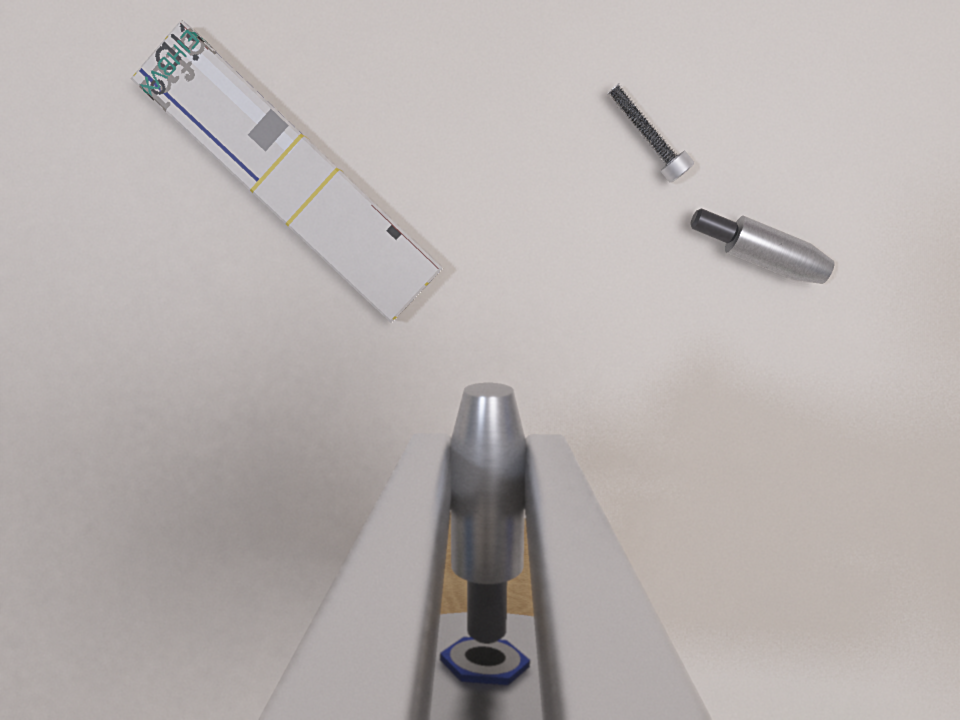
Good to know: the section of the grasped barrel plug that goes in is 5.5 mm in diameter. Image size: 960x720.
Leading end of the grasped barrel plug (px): (486,635)
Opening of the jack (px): (485,656)
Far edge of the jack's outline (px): (486,646)
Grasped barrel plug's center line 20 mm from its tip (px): (487,504)
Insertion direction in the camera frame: [-0.08, 0.99, 0.14]
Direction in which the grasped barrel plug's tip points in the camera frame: [0.00, 0.96, 0.27]
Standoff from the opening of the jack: 3.0 mm
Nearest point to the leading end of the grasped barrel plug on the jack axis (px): (486,636)
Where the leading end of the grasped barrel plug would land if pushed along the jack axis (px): (485,655)

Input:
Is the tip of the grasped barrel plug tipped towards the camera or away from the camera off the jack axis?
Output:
Away

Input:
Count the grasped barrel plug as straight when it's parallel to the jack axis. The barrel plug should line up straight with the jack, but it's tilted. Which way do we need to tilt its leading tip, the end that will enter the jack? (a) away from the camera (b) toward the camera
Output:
b

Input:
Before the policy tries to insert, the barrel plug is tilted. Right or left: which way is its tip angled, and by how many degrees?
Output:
Right, 4 degrees
